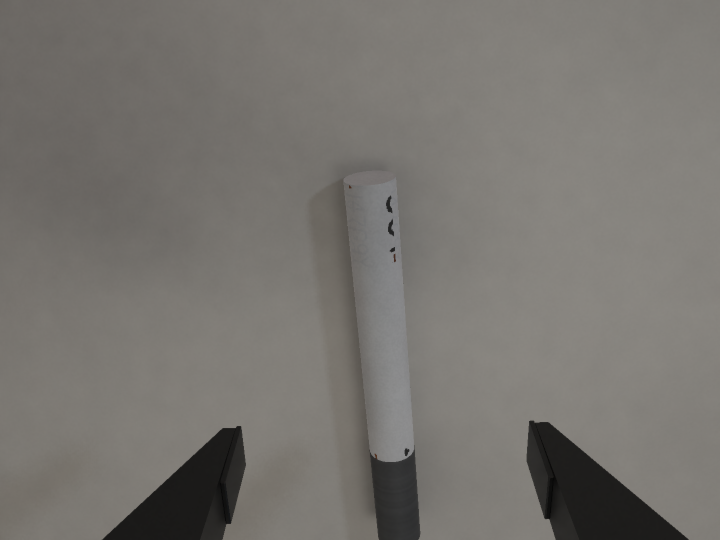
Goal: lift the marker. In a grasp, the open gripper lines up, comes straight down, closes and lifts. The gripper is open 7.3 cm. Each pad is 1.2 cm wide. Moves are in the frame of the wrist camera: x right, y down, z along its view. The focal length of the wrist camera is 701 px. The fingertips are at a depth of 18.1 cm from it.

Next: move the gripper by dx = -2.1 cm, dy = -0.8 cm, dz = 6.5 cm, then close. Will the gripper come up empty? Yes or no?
No
